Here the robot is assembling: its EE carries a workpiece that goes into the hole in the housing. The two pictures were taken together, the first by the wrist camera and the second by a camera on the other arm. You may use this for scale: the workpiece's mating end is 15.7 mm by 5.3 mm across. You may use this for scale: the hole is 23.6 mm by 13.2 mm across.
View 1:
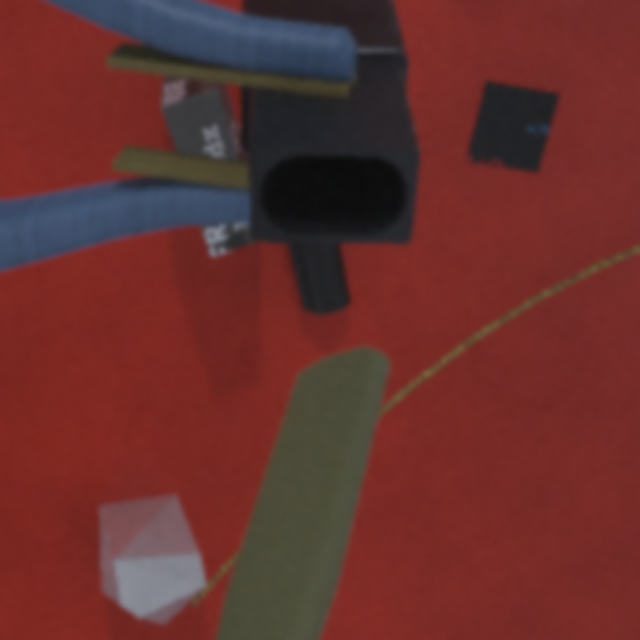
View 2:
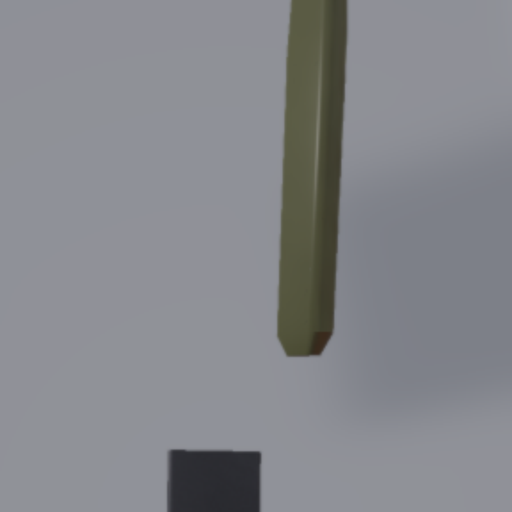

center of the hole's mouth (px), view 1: [333, 196]
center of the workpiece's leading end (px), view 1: [346, 360]
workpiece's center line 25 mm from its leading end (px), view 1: [320, 452]
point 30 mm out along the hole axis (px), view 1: [344, 291]
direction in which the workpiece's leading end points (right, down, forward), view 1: [0.19, -0.70, 0.69]
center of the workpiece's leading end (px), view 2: [303, 355]
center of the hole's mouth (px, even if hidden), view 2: [214, 461]
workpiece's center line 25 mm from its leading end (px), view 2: [308, 219]
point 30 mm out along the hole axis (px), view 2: [217, 305]
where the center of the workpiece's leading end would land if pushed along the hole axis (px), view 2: [302, 463]
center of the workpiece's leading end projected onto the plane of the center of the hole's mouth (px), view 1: [338, 292]

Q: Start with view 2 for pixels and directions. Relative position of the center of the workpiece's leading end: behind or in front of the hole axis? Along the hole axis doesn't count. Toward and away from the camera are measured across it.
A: behind

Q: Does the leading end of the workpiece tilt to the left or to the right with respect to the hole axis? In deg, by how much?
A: left, 1 degree

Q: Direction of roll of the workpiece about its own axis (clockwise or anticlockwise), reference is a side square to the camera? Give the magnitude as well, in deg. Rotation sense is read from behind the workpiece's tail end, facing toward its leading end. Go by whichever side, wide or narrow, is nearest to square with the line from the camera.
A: anticlockwise, 32 degrees

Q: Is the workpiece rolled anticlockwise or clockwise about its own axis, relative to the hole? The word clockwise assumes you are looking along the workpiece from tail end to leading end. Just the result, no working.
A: anticlockwise

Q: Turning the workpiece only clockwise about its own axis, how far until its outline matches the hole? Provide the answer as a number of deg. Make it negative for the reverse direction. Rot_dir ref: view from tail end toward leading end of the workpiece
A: +26

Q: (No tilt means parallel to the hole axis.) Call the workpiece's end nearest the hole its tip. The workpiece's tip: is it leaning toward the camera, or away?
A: away

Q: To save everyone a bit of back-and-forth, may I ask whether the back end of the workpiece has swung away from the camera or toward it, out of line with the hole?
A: Toward
